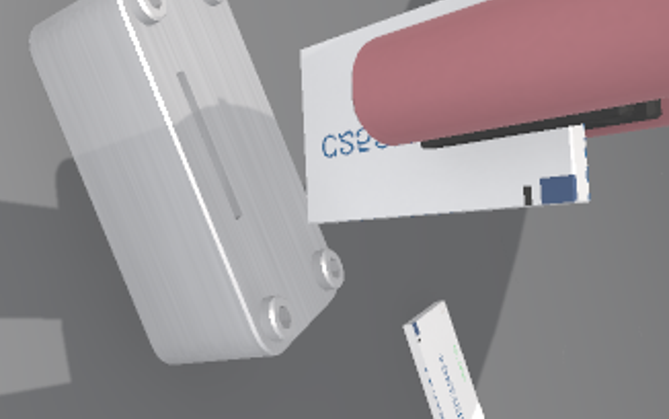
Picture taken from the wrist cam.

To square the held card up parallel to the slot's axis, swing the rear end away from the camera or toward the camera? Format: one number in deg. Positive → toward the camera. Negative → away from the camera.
-21

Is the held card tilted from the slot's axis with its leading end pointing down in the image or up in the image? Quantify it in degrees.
up, 4°

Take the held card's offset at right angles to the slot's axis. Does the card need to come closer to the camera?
No.

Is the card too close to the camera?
Yes.

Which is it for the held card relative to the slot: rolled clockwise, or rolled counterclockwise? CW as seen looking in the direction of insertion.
clockwise

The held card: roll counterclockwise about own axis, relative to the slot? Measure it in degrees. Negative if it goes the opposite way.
-22
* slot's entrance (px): (209, 145)
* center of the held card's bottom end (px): (309, 136)
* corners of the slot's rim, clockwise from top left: (175, 73), (183, 70), (243, 215), (236, 220)
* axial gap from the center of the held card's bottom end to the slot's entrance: 14.7 mm
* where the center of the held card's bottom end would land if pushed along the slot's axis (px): (212, 166)
